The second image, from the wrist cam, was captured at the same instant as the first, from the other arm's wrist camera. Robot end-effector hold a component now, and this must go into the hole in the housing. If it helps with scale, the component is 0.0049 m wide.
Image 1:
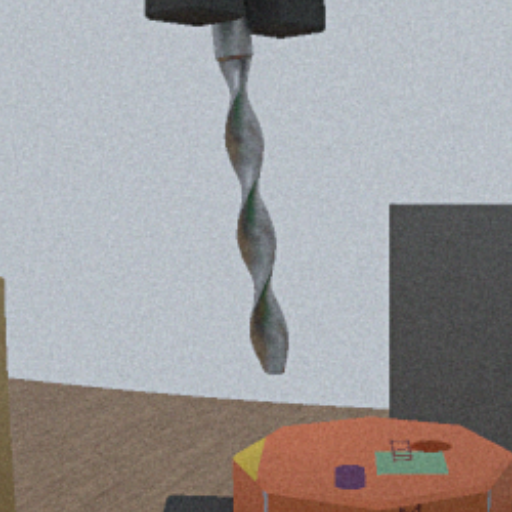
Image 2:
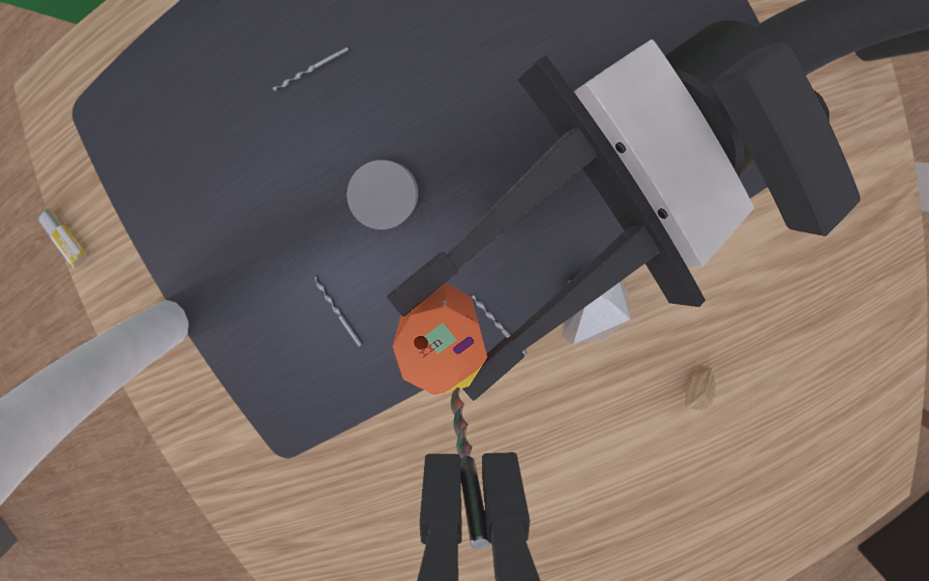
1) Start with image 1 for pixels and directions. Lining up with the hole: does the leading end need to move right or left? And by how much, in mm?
Right, 20 mm
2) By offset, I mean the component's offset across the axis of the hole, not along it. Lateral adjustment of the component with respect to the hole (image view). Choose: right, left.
Right
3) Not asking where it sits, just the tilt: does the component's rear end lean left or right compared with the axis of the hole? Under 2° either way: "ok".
Left
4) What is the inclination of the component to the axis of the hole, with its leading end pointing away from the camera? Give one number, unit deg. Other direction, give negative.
-2.0
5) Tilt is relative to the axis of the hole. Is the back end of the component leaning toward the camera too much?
No
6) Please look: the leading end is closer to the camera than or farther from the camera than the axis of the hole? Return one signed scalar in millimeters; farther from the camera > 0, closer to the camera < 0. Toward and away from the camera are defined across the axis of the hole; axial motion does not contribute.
-1
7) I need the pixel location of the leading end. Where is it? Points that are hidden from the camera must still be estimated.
[274, 371]
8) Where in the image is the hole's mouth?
[430, 445]
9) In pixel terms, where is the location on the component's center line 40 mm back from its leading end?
[234, 58]
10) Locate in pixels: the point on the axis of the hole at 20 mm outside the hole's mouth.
[433, 294]
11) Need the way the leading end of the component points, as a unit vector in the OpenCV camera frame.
[0.12, 0.99, -0.03]
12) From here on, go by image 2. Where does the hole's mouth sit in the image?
[421, 342]
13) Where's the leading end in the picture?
[455, 392]
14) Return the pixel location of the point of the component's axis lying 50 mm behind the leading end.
[470, 484]
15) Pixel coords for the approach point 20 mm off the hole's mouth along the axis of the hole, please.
[418, 361]
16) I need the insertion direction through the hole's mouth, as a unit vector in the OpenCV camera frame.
[-0.05, -0.21, 0.98]
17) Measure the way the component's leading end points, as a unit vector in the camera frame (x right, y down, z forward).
[-0.09, -0.32, 0.94]
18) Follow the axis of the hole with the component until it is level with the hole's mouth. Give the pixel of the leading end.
[454, 381]
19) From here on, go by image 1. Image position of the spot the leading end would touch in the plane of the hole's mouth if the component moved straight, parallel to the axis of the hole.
[275, 446]
